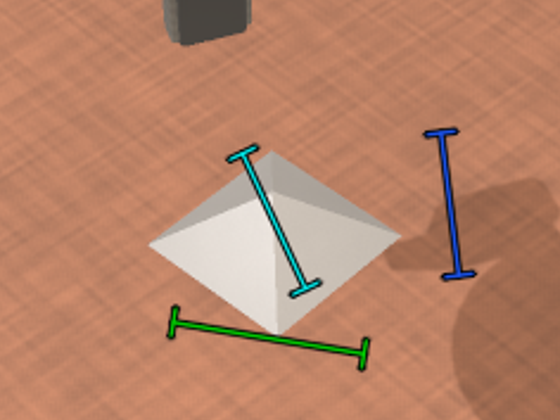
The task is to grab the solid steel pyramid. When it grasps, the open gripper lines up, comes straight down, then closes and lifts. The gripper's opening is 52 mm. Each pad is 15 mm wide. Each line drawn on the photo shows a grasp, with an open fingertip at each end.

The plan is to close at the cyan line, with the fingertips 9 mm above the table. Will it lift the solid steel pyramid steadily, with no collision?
No.
